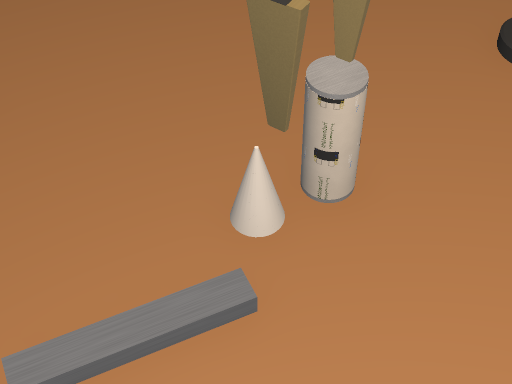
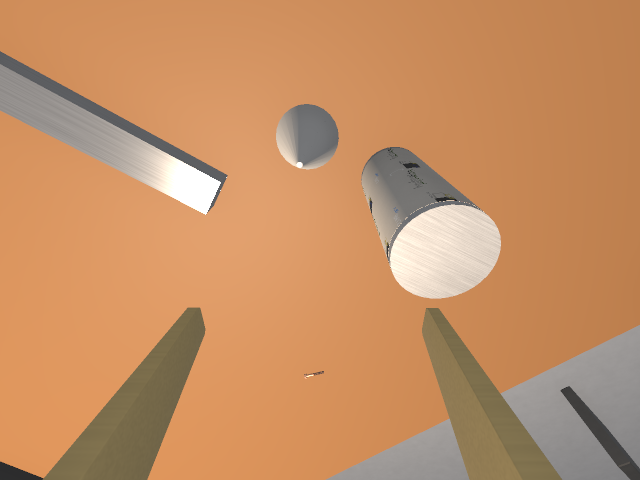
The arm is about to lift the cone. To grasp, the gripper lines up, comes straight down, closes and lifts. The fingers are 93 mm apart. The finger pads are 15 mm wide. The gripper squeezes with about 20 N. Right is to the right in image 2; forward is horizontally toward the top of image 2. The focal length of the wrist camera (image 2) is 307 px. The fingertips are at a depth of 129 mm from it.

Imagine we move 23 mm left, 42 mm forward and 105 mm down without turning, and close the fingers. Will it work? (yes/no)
yes

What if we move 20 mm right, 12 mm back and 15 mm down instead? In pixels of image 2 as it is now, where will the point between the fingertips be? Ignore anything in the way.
(355, 316)

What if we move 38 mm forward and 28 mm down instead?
(313, 209)

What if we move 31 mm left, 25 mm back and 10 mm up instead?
(240, 377)

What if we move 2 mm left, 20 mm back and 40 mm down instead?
(311, 296)

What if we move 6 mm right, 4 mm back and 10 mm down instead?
(326, 310)

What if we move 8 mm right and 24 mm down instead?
(331, 285)

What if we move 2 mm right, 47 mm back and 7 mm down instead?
(318, 380)
